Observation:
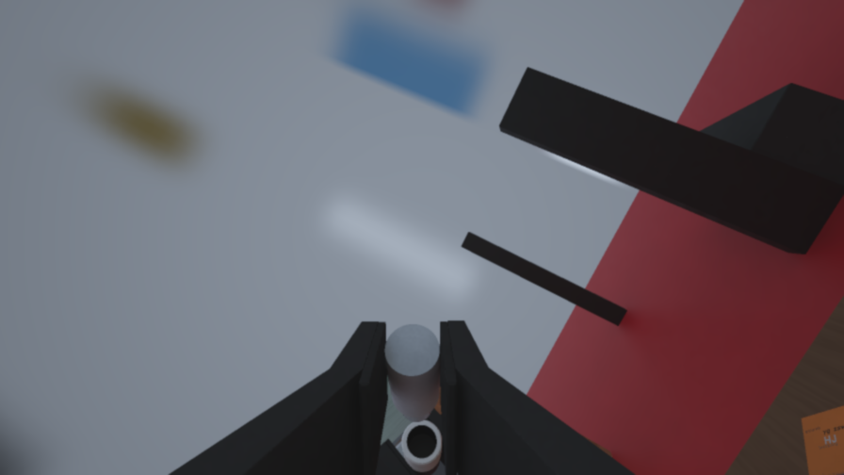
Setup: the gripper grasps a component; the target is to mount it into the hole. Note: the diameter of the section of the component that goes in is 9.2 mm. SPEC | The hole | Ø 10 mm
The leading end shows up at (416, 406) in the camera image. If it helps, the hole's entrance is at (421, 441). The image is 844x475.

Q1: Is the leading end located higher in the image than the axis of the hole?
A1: yes
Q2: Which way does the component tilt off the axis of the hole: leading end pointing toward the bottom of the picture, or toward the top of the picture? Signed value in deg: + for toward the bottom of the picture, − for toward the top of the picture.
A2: 0
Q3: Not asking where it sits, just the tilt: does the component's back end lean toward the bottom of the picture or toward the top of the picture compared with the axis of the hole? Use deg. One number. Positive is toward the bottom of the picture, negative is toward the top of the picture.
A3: 0
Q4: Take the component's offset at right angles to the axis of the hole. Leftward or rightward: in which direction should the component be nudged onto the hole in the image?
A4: Rightward
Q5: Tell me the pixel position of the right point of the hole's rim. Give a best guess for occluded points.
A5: (437, 441)
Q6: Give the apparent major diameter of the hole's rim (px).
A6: 34 px
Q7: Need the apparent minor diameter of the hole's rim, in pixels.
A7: 30 px
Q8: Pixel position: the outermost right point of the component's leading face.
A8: (431, 406)
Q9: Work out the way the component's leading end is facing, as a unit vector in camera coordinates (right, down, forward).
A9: [0.01, 0.66, 0.75]
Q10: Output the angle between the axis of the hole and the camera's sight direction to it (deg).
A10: 13°
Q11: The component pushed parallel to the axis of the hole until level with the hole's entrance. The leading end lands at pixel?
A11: (417, 425)
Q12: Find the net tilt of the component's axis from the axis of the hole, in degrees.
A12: 0°
